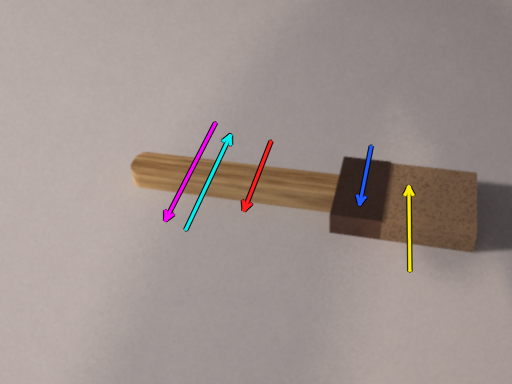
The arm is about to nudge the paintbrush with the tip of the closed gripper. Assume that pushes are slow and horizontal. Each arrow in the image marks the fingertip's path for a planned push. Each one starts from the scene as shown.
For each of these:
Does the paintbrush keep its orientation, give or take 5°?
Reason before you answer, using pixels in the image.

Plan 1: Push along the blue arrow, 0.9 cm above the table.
Center of mass: (331, 192)
Path: (371, 146) to (359, 204)
Looking along the push, its line passes 1.6 cm left of the center of mass.
Pushing on the left turns it clockwise.
Answer: No.

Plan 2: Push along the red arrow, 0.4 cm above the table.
Center of mass: (331, 192)
Path: (270, 141) to (244, 209)
Looking along the push, its line passes 4.4 cm right of the center of mass.
Pushing on the right turns it counterclockwise.
Answer: No.

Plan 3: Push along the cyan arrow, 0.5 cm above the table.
Center of mass: (331, 192)
Path: (185, 229) to (230, 135)
Looking along the push, its line passes 6.9 cm left of the center of mass.
Pushing on the left turns it clockwise.
Answer: No.
